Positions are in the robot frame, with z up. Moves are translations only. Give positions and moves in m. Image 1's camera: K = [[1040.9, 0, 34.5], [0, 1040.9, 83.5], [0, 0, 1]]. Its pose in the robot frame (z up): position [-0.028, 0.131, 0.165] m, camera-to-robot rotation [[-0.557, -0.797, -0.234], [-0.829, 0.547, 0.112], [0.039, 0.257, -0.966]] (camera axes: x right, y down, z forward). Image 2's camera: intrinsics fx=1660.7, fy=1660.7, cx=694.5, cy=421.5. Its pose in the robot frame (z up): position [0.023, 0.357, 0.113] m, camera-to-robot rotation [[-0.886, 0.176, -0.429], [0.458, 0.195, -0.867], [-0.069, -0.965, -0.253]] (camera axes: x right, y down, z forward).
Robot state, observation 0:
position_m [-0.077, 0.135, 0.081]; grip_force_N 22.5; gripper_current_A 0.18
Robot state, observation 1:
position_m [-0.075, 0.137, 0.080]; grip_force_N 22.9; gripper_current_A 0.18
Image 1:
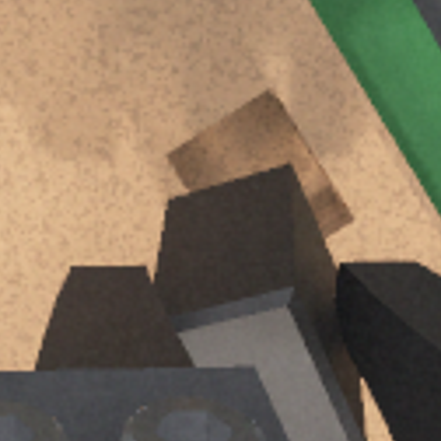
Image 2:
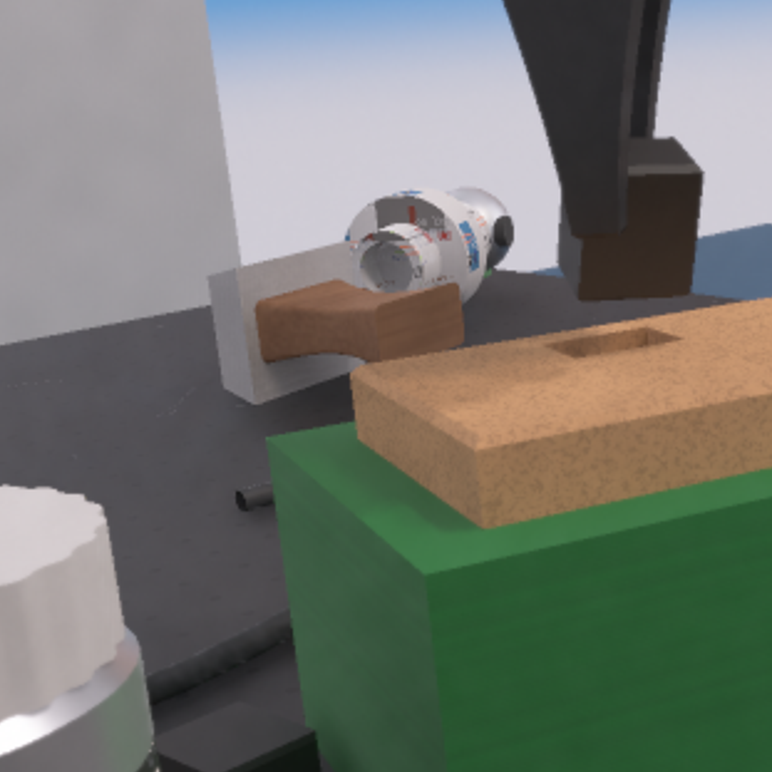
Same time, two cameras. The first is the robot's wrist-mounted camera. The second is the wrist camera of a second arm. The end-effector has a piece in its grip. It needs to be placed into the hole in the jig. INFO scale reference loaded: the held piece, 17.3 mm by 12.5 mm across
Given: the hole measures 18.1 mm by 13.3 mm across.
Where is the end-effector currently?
[-0.075, 0.137, 0.080]

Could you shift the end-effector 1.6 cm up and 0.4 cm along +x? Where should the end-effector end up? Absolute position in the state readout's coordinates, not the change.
[-0.071, 0.137, 0.096]

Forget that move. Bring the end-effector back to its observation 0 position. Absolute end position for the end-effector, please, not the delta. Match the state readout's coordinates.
[-0.077, 0.135, 0.081]
